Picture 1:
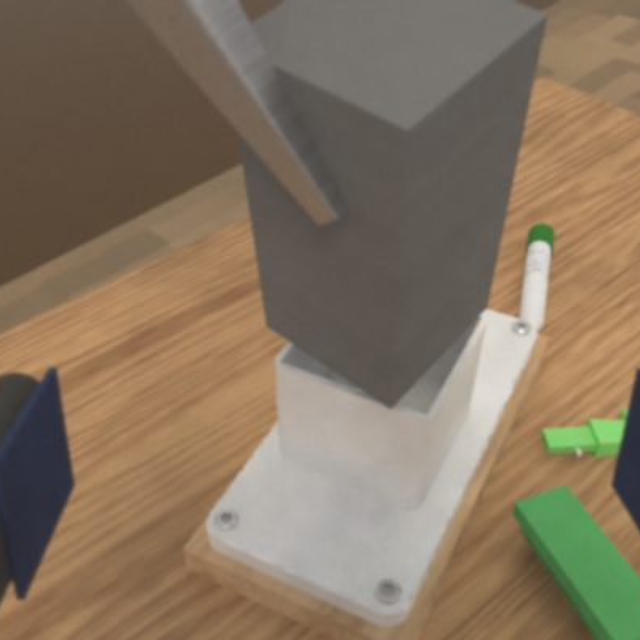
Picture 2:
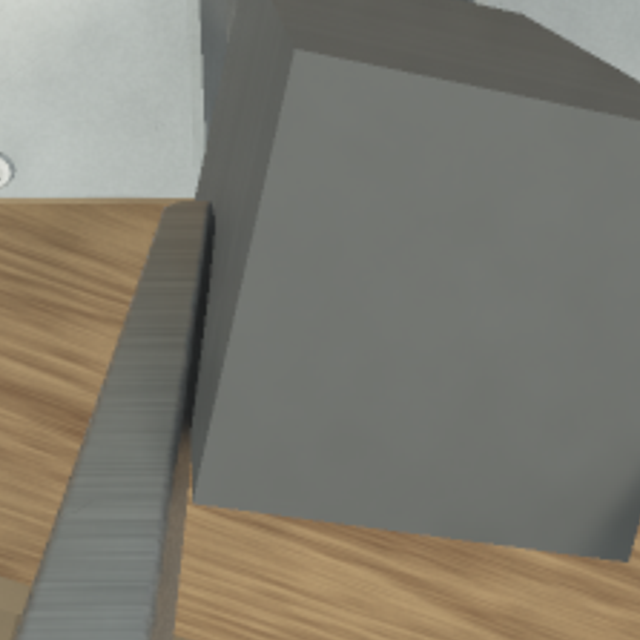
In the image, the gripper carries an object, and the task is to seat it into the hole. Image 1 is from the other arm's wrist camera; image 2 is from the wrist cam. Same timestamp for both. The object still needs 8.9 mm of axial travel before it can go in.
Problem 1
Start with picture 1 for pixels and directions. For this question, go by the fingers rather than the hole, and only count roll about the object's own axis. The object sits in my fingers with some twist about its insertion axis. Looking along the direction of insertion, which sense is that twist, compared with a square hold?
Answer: Clockwise

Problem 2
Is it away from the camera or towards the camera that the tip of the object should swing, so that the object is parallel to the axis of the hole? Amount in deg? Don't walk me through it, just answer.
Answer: 10° towards

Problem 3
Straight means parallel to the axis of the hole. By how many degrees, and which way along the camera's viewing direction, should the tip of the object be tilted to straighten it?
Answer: 10° toward the camera

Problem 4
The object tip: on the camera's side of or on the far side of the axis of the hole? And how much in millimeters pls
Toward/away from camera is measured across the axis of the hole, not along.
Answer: 2 mm to the camera's side

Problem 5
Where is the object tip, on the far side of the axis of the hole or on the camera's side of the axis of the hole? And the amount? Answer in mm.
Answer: 2 mm to the camera's side

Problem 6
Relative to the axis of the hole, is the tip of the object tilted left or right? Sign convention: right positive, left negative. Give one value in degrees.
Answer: 1

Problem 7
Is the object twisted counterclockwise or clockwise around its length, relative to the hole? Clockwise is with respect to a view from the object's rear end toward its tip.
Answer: Clockwise

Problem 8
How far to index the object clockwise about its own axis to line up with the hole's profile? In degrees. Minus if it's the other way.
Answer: -14

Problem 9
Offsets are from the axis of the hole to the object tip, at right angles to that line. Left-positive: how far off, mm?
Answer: 2 mm

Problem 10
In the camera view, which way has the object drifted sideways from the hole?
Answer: To the left
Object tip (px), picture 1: x=376, y=317
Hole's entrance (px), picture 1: x=383, y=339
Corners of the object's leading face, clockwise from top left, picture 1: x=266, y=326, x=365, y=238, x=487, y=308, x=390, y=409
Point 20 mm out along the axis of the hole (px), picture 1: x=388, y=275
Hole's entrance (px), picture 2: x=339, y=95
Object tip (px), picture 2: x=356, y=120
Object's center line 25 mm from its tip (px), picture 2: x=382, y=166
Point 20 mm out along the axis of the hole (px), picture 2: x=330, y=134
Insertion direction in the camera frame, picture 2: [0.00, -0.23, 0.97]
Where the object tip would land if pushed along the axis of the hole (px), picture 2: x=358, y=103
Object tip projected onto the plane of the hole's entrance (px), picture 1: x=374, y=344

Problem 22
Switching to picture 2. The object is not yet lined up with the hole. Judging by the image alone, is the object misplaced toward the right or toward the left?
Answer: Toward the right

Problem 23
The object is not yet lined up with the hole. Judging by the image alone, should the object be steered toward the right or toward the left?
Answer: Toward the left

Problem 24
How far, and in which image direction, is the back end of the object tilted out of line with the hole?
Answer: 10° to the right

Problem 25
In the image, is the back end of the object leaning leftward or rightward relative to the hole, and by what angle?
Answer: Rightward, 10°
